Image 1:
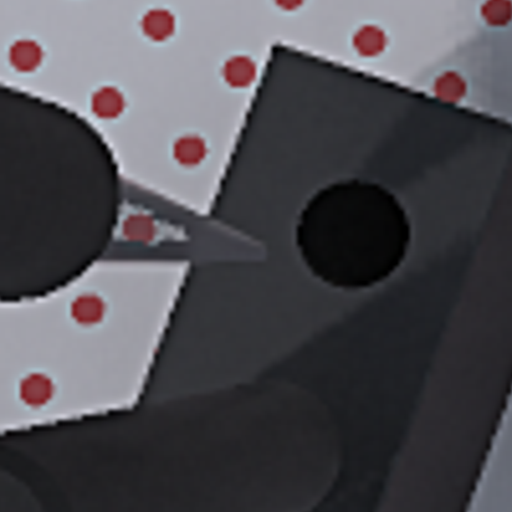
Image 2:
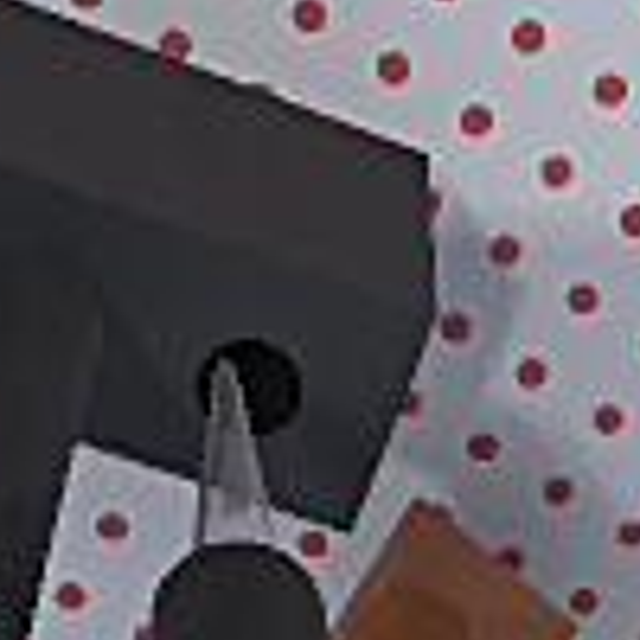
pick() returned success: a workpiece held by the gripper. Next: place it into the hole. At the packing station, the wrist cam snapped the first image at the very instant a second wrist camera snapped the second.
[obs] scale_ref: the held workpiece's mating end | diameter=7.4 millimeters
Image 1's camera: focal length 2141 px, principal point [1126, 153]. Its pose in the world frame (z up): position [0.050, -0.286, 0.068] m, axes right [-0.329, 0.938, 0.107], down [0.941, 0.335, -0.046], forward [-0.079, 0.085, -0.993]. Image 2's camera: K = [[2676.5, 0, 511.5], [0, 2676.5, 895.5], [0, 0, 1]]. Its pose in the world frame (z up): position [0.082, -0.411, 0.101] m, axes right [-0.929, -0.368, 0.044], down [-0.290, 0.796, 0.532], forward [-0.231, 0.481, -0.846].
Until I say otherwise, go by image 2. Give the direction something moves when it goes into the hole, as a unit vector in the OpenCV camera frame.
[-0.04, -0.53, 0.85]

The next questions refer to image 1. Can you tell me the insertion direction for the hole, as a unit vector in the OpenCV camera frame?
[-0.11, 0.05, 0.99]

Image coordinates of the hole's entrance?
[353, 234]

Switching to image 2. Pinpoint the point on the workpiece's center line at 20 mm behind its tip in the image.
[230, 467]

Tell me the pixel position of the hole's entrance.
[248, 389]

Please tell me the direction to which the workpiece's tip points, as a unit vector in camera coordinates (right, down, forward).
[-0.11, -0.53, 0.84]

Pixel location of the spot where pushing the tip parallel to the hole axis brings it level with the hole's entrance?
[230, 331]

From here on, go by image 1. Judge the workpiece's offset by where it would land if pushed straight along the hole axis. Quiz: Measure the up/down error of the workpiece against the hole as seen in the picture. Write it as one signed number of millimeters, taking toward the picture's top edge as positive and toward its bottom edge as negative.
-1.5 mm

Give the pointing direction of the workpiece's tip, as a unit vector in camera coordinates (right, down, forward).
[-0.10, 0.11, 0.99]

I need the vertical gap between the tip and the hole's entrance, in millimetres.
8.7

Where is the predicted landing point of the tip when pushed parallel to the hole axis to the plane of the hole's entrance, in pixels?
[289, 252]

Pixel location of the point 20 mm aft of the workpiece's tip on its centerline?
[169, 232]

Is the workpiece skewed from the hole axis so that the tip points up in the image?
no

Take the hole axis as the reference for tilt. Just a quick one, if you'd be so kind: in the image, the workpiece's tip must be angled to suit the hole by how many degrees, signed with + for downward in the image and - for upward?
-4°

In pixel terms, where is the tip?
[257, 252]

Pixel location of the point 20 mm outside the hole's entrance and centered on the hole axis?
[283, 231]

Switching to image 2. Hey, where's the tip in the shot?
[225, 369]

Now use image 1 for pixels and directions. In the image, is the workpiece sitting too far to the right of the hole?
No

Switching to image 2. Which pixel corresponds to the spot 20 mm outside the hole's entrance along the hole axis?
[238, 485]

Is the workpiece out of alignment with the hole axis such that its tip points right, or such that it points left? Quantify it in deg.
4 degrees left

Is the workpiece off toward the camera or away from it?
toward

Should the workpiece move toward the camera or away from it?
away

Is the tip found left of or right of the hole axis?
left

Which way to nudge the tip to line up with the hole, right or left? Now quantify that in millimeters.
2.1 mm right
